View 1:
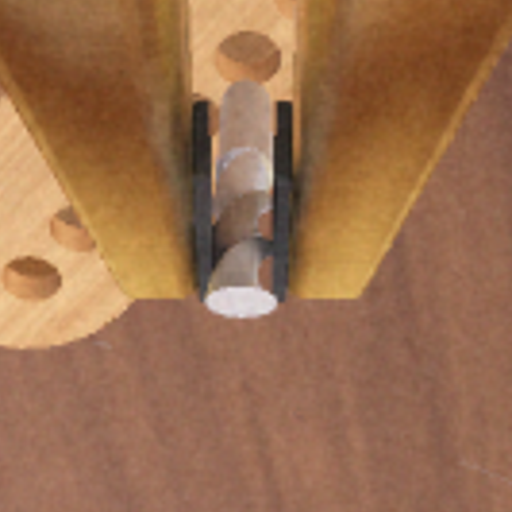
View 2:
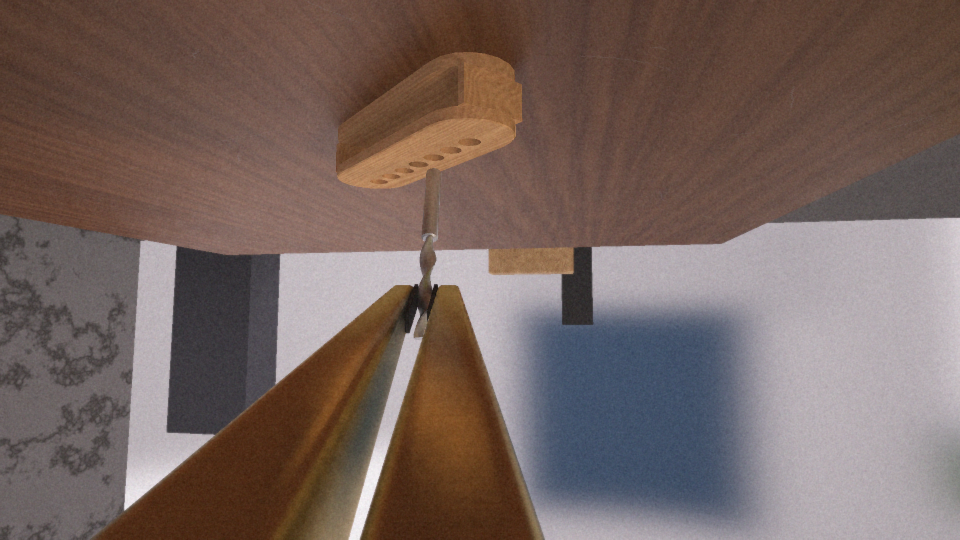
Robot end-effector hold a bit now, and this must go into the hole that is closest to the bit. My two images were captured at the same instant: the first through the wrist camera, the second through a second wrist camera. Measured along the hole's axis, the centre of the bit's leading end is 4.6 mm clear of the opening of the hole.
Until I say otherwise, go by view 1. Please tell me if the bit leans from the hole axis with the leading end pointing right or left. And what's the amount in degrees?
0°
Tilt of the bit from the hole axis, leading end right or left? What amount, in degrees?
0°
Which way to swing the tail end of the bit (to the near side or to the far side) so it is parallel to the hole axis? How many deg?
25° to the far side
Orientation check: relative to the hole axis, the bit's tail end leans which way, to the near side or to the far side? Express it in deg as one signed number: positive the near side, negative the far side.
25
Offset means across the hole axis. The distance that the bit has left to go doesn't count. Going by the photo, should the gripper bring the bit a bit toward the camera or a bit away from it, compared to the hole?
A bit toward the camera, 2.4 mm.
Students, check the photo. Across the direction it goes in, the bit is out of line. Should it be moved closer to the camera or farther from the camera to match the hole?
Closer
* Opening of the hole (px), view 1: [247, 59]
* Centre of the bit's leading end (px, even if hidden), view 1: [246, 104]
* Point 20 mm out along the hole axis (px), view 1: [247, 182]
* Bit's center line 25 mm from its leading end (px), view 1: [244, 166]
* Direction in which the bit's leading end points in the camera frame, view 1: [0.01, -0.40, 0.92]
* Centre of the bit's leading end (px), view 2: [434, 172]
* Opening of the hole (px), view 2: [434, 157]
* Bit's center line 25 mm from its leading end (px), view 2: [430, 229]
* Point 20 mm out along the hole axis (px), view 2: [433, 213]
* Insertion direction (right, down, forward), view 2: [0.00, -1.00, 0.09]
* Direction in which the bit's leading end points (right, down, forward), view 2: [0.01, -0.86, 0.50]
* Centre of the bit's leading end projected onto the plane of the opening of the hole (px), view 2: [434, 159]
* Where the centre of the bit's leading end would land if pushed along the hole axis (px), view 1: [245, 77]
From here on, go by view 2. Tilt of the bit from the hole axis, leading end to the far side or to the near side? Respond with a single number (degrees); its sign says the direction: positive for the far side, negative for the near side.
25
